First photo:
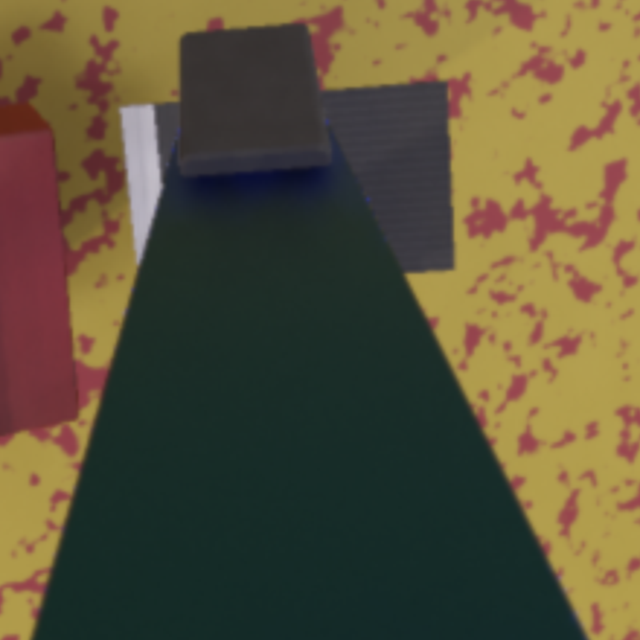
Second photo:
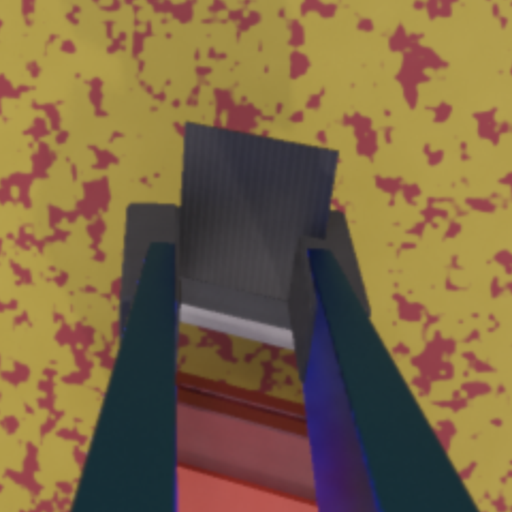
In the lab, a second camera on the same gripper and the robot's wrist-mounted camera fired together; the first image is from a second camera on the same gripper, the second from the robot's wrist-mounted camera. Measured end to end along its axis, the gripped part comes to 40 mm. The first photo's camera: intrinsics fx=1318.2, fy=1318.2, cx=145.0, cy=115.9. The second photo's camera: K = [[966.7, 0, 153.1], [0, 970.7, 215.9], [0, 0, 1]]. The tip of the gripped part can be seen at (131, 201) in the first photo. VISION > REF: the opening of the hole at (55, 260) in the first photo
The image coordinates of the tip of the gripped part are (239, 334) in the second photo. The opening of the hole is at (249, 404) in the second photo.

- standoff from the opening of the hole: 11 mm

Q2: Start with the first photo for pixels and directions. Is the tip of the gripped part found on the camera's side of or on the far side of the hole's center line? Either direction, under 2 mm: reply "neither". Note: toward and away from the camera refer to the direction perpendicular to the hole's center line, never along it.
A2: neither

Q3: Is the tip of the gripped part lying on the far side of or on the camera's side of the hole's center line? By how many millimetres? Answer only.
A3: 2 mm to the far side

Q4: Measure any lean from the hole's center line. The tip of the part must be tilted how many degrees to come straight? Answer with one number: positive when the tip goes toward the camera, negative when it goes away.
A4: +19°

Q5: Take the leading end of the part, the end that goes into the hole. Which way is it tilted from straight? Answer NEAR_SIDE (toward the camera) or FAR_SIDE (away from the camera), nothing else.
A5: FAR_SIDE
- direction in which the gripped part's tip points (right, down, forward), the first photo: [-0.99, 0.08, 0.07]
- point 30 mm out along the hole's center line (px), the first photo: (282, 221)
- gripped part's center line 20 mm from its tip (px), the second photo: (249, 242)
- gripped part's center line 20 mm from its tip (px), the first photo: (289, 189)
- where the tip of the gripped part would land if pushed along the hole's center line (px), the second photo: (227, 390)

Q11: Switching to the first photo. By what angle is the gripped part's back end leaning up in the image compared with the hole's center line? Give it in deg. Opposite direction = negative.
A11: -5
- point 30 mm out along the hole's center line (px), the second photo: (282, 244)
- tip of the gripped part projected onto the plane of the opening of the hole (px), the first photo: (46, 215)

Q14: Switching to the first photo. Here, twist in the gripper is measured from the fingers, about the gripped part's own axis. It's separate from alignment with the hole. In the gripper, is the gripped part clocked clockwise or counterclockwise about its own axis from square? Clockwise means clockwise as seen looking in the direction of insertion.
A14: clockwise
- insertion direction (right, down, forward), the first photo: [-0.96, 0.14, -0.25]
